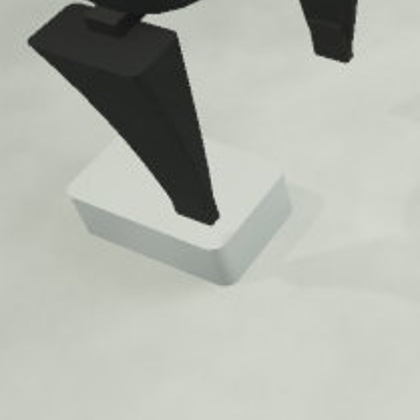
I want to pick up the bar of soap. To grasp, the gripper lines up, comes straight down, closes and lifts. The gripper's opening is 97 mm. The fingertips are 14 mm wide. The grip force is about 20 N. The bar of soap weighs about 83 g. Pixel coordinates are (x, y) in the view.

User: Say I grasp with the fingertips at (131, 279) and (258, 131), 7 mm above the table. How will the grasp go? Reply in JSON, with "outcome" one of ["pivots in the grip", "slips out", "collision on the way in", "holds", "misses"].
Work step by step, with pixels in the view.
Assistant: Way in: clear.
The fingers overlap it by 17 mm from their tips.
Width at the pads: 53 mm
Once gripped, the pads press on it head-on.
Weight: about 83 g
Center of mass: (182, 198), 3 mm horizontally from the middle of where it's gripped
The pads can hold that.
Answer: {"outcome": "holds"}
